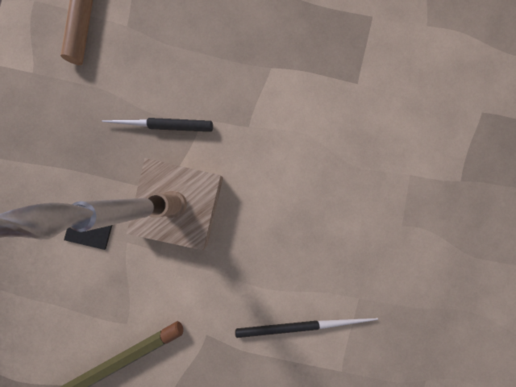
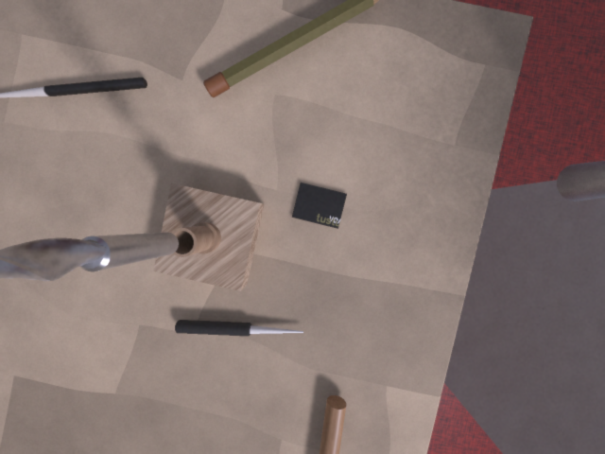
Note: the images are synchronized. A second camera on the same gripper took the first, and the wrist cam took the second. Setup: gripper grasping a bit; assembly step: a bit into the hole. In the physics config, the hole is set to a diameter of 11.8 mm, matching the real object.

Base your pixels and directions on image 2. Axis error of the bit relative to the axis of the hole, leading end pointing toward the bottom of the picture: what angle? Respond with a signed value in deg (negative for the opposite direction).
2
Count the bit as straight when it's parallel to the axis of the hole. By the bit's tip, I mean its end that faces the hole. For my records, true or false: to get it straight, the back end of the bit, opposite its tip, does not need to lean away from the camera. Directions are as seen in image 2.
False
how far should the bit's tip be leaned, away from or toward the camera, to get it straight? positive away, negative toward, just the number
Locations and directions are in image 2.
-2°
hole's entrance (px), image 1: (155, 205)
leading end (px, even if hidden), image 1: (144, 207)
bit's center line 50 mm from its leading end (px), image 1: (60, 219)
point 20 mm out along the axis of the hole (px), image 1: (138, 206)
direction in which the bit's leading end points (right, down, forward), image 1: [-0.01, -0.01, 1.00]
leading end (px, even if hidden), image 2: (168, 243)
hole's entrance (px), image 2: (182, 242)
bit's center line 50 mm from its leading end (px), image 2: (67, 257)
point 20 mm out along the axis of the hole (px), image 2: (159, 247)
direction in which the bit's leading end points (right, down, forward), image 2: [-0.01, -0.01, 1.00]
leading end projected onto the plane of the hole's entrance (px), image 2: (182, 240)
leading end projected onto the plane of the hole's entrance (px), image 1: (155, 206)
